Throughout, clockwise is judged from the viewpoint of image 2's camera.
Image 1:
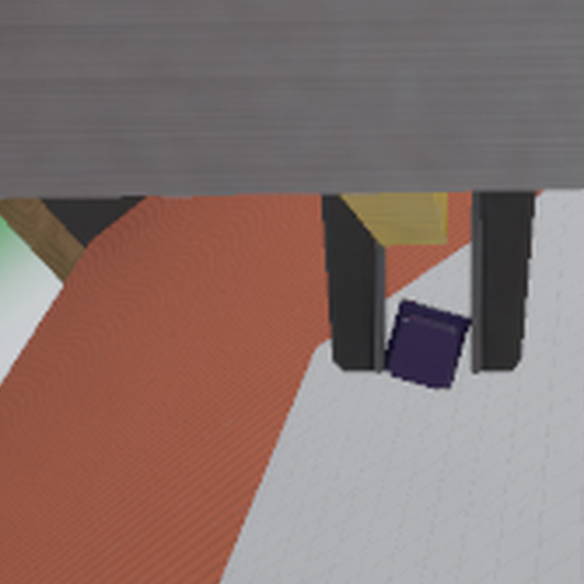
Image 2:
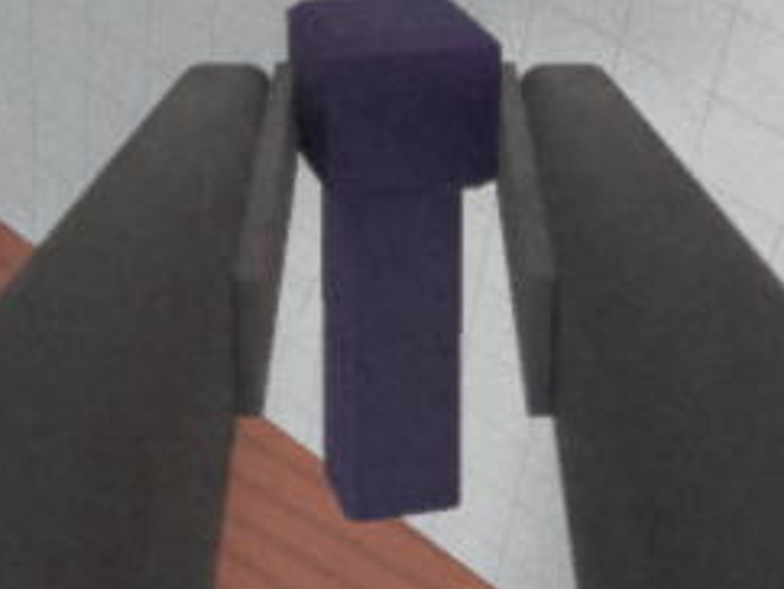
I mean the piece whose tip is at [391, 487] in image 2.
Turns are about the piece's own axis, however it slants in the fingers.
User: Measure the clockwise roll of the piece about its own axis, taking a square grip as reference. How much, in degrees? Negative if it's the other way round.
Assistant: -16
